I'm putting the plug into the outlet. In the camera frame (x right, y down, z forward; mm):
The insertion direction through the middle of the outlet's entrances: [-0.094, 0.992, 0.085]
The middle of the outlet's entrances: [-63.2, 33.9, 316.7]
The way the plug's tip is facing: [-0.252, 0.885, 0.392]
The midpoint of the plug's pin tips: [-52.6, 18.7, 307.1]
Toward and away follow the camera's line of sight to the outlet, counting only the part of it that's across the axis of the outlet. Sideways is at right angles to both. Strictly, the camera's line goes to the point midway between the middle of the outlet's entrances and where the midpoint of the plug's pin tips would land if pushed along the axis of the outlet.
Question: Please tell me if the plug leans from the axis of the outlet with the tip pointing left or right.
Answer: left
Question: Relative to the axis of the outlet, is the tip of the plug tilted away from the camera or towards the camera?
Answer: away
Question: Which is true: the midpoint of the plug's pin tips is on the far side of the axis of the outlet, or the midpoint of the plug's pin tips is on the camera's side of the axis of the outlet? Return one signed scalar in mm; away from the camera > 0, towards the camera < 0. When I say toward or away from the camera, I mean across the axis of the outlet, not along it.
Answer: -9.7
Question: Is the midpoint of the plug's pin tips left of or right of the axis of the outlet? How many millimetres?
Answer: 7.6 mm right
